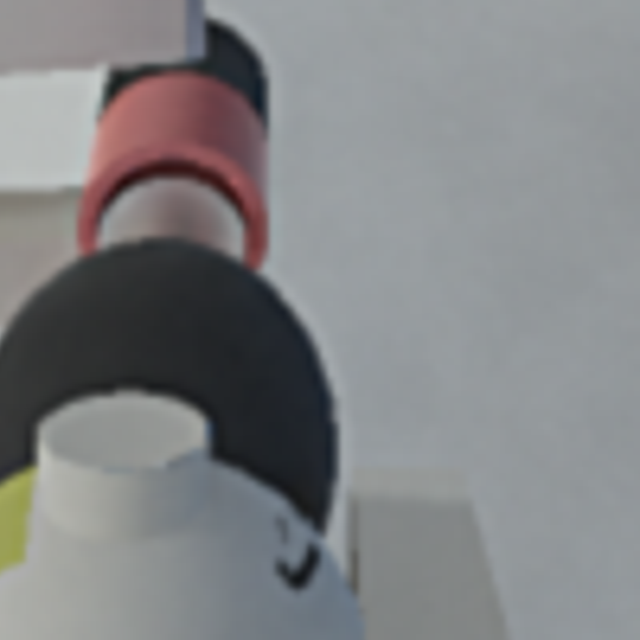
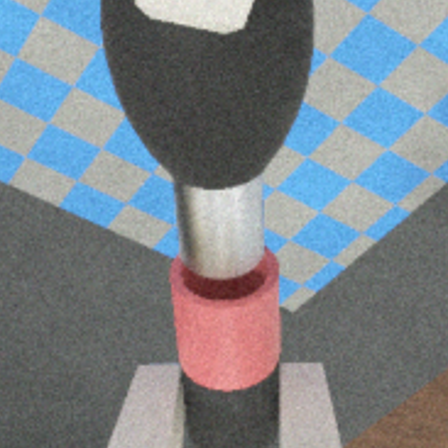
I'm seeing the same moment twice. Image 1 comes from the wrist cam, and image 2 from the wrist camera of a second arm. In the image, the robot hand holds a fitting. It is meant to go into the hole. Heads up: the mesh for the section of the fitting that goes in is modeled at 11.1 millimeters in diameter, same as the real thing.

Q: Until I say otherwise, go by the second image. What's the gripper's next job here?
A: It's lined up and straight, so push it straight in.
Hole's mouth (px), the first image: (173,232)
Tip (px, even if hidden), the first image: (171,246)
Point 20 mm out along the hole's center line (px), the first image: (162,343)
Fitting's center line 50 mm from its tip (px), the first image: (139,594)
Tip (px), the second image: (222,251)
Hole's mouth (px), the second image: (224,269)
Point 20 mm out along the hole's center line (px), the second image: (217,146)
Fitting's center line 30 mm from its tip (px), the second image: (210,49)
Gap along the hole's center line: 3.2 mm
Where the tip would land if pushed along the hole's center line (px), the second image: (223,269)
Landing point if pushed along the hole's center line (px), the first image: (173,230)
